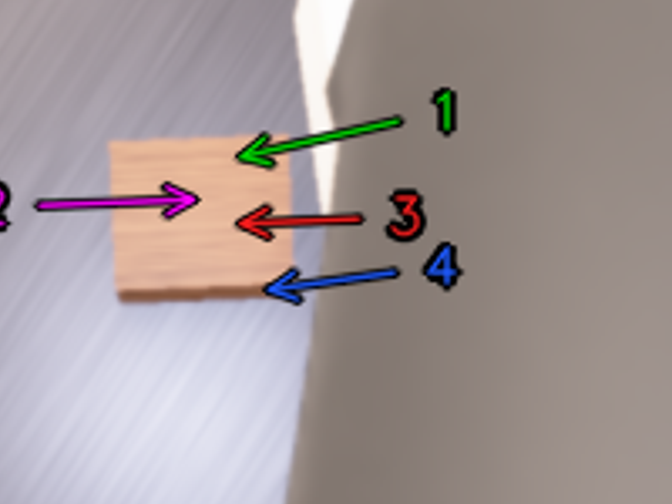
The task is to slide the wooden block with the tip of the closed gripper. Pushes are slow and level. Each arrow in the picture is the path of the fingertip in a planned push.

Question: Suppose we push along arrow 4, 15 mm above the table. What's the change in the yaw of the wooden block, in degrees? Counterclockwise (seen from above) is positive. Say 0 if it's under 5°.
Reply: -9

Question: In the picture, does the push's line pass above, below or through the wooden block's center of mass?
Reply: Below it

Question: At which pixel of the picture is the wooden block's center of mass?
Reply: [201, 222]

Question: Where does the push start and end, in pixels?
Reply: From [394, 272] to [269, 289]
